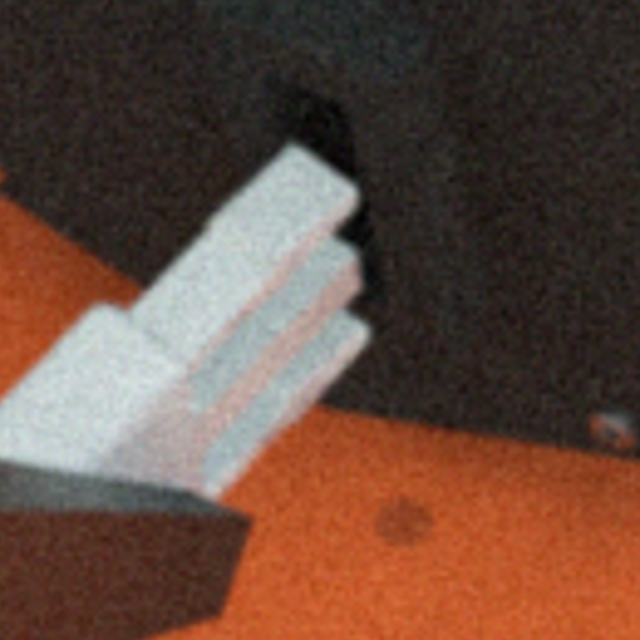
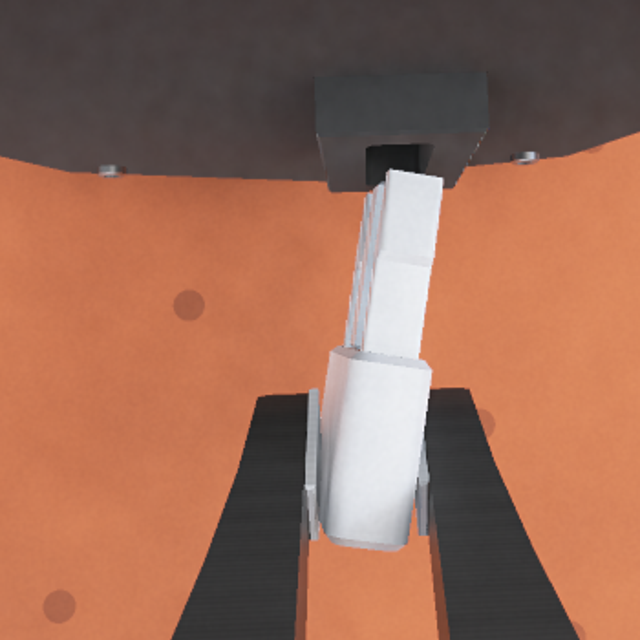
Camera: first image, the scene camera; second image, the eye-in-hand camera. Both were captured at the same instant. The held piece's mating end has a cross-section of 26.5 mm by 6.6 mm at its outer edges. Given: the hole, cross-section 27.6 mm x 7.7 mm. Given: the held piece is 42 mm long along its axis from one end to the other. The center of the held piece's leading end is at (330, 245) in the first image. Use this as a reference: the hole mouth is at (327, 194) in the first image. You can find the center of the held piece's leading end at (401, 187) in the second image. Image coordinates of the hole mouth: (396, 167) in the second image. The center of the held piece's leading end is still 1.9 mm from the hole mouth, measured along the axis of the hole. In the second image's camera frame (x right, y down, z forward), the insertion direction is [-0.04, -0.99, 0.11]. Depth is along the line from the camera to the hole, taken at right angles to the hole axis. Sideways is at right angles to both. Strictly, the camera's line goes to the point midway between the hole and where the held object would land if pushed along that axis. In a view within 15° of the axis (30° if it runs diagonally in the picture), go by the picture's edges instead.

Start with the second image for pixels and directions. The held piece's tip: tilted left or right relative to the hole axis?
Right
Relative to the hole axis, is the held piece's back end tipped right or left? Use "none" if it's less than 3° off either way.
Left
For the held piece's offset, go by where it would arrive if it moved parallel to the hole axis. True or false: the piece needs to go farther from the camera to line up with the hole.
False
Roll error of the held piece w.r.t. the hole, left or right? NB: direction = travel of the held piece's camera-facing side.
Right
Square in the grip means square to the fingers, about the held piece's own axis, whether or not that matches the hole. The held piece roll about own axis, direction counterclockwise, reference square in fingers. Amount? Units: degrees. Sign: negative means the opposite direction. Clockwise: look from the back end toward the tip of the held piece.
-7
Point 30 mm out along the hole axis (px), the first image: (142, 470)
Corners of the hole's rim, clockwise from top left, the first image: (261, 69), (346, 104), (389, 311), (309, 277)
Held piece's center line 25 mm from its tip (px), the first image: (132, 450)
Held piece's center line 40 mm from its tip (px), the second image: (355, 501)
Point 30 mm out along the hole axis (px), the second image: (406, 410)
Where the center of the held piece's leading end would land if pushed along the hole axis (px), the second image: (400, 172)
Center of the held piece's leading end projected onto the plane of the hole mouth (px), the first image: (341, 228)
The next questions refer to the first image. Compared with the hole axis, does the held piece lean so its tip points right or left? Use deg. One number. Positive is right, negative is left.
9
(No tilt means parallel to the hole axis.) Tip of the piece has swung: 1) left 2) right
2
